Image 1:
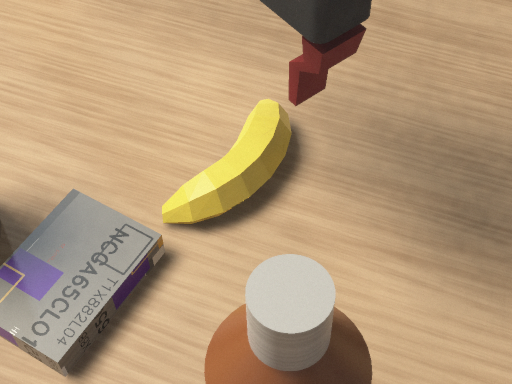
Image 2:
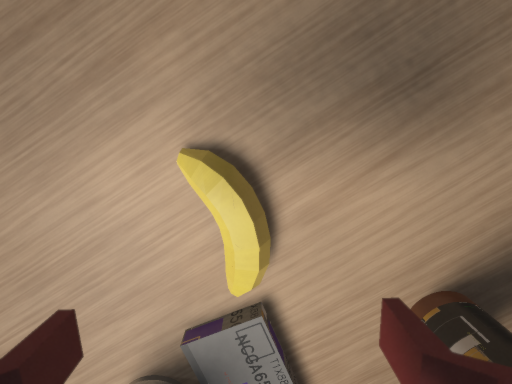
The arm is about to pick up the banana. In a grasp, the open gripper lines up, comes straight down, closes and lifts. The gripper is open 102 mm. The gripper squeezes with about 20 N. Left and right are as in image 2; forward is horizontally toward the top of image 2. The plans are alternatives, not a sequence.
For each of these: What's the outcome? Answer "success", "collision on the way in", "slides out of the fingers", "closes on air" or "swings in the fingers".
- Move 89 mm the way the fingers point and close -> closes on air
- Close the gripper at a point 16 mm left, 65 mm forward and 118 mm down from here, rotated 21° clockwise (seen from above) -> closes on air
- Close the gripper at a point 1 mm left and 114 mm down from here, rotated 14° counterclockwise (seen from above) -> success
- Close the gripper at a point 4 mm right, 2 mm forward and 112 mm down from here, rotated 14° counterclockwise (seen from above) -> success
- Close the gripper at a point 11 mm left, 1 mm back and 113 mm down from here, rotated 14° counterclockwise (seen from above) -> success
